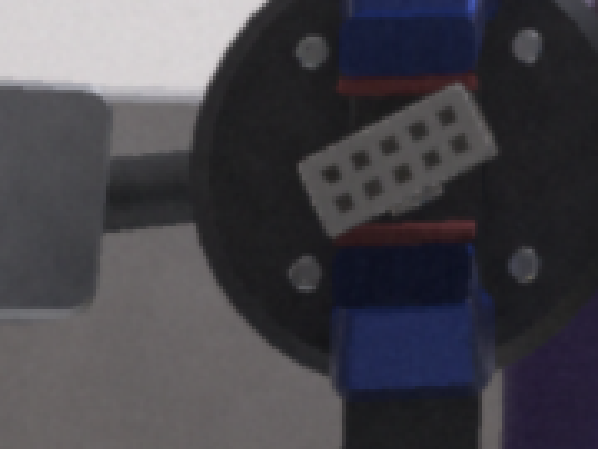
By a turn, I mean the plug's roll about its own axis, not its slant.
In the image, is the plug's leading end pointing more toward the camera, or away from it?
Toward
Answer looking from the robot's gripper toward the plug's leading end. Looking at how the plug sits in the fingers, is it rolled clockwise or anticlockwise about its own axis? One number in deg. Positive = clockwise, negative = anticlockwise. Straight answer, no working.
25.4
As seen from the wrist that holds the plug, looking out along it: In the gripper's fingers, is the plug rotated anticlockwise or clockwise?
Clockwise
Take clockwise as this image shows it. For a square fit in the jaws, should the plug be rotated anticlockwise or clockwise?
Clockwise
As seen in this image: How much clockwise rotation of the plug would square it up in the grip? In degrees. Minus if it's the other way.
25.4
